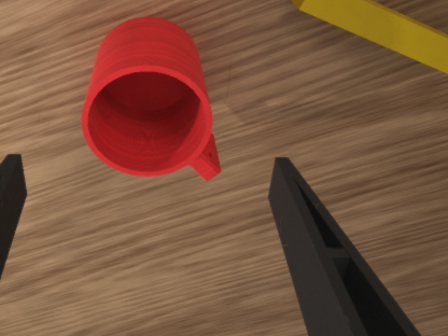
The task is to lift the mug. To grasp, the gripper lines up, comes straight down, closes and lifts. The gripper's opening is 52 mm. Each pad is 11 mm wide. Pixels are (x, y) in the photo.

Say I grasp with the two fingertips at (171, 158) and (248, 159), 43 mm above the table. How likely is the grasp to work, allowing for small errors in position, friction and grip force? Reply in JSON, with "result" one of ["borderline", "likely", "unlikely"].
{"result": "borderline"}
